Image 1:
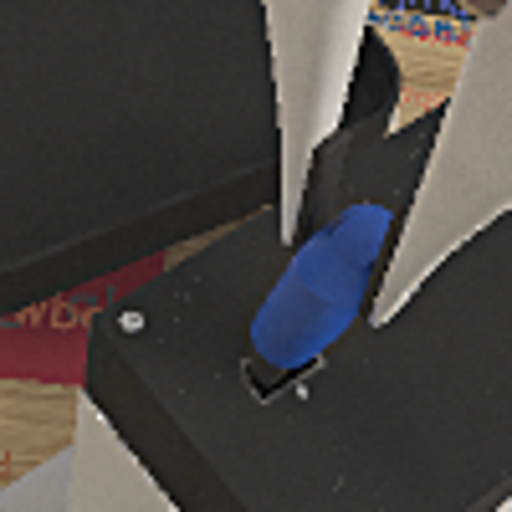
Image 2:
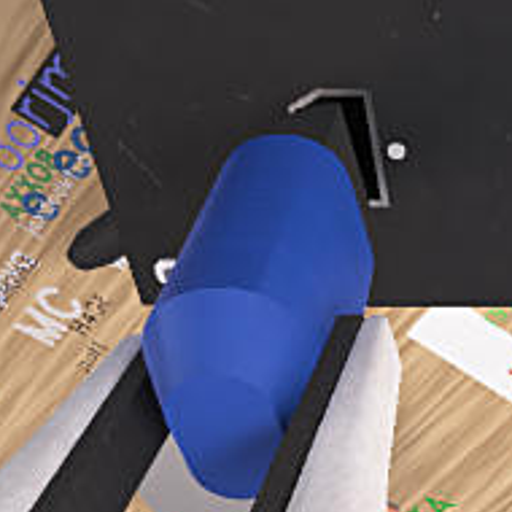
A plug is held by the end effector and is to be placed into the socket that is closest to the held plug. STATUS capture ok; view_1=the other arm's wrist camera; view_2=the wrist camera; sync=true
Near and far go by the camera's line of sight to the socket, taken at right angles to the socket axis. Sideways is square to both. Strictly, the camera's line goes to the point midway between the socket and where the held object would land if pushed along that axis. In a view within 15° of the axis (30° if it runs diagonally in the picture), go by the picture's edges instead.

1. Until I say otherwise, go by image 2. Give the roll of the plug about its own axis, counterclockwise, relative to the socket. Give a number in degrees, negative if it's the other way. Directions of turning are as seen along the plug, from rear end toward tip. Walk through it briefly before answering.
Across its tip, its midline runs from [287, 163] to [355, 155]
Matched to the socket, that would run from [286, 161] to [356, 158]
So it's rolled about 6° counterclockwise
Answer: 6
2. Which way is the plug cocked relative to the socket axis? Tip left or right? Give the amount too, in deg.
left, 7°
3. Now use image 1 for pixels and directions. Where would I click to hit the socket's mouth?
[278, 365]
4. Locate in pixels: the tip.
[278, 353]
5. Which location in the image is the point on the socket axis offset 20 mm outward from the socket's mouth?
[297, 313]
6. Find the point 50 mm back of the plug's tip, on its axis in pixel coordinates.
[362, 239]
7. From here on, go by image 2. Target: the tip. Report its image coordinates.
[321, 159]
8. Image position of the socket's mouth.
[338, 149]
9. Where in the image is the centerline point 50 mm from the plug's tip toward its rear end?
[234, 430]
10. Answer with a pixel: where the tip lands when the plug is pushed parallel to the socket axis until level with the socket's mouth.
[329, 148]
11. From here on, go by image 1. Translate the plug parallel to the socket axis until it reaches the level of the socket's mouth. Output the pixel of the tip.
[275, 361]
